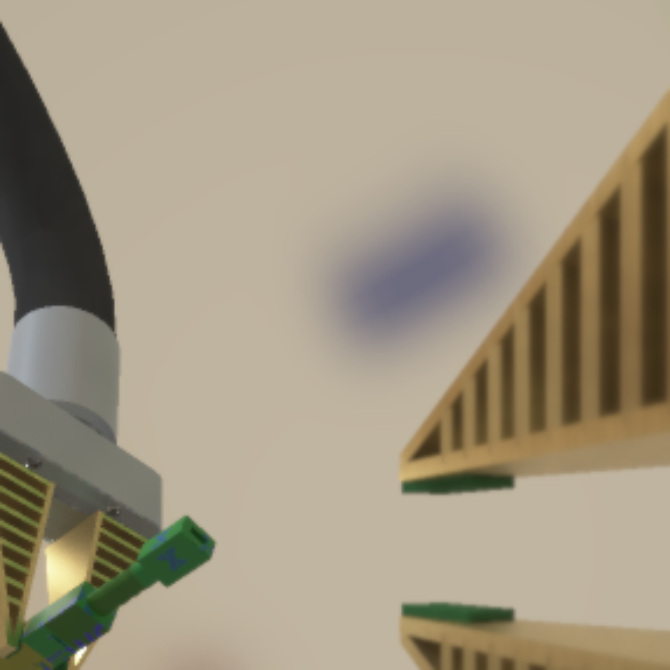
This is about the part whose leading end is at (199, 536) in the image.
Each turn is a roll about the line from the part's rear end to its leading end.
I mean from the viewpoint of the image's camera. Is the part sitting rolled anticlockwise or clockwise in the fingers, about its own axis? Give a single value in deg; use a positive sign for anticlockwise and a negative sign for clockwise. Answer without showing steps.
-17
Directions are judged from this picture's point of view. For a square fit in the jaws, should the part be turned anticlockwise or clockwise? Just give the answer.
anticlockwise
